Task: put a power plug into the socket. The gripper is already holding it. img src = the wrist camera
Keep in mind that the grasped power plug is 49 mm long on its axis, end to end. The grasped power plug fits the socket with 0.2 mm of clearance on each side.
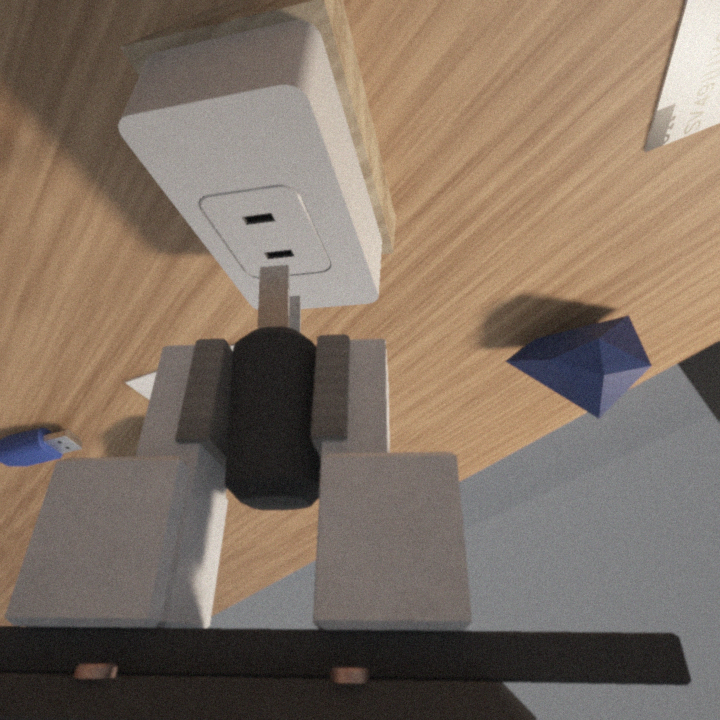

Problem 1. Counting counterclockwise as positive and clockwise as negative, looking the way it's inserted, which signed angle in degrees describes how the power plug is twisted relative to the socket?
-9°

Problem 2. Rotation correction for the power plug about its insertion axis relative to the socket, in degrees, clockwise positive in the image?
-9

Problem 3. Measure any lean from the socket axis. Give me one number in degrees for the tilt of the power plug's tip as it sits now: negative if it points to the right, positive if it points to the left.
+7°

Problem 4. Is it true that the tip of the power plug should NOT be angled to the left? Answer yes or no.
yes

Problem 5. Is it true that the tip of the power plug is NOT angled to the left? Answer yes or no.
no

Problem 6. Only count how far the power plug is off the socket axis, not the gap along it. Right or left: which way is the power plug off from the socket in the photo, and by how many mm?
Right, 4.7 mm

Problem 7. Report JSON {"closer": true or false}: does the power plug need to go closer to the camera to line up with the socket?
{"closer": false}

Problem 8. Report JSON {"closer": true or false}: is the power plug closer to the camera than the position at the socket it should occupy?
{"closer": true}

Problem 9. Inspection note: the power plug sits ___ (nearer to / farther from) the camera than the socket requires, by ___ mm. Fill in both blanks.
Nearer to, 1.4 mm
